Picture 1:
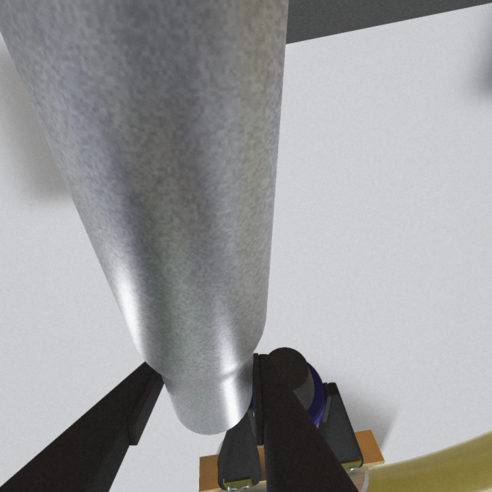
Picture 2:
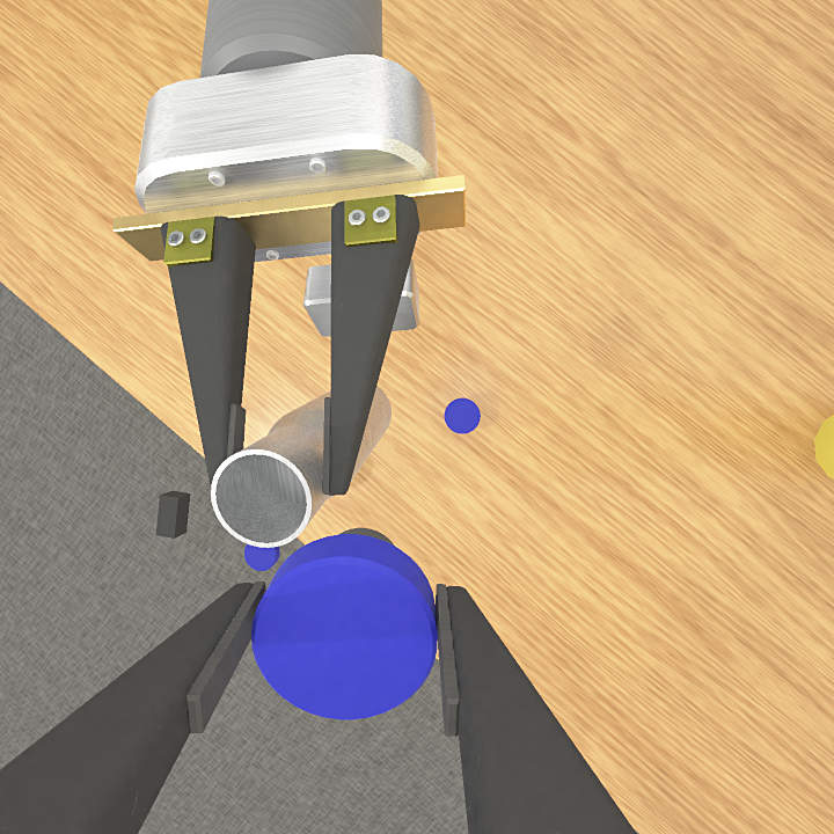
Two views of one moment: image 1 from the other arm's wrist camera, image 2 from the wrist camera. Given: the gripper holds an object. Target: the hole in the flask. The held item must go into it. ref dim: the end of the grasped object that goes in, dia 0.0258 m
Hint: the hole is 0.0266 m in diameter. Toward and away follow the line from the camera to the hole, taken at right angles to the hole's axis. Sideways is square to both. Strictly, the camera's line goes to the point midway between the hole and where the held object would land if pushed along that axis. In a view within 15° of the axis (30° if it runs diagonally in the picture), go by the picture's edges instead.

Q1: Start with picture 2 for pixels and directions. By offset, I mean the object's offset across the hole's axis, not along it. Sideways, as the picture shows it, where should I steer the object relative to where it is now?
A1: Further left

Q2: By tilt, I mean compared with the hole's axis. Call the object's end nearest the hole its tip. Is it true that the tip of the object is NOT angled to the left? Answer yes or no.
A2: no
